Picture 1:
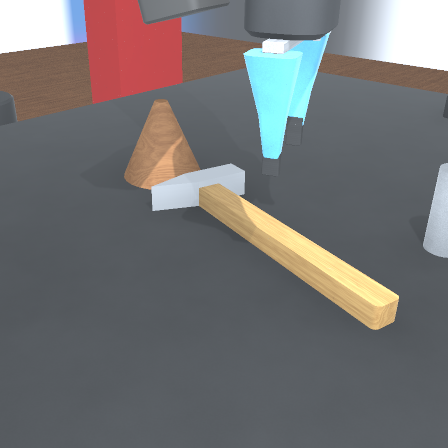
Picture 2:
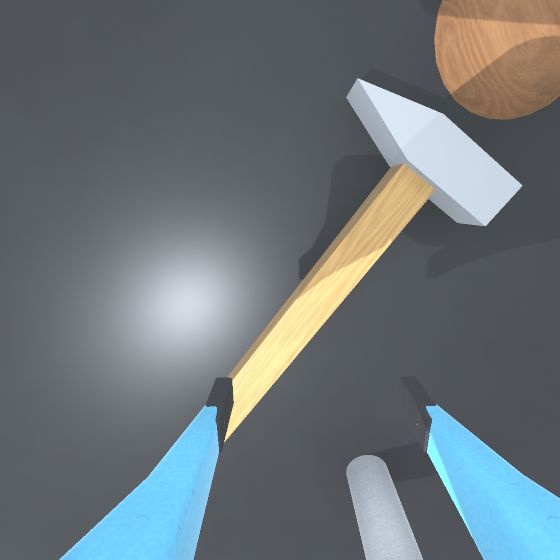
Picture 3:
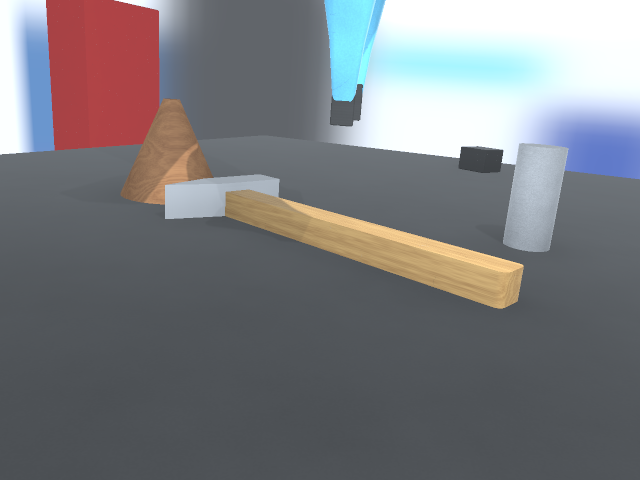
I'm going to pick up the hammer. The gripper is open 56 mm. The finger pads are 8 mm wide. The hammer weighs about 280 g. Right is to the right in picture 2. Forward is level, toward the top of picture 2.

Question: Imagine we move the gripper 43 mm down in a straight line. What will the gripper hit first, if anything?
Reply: Nothing
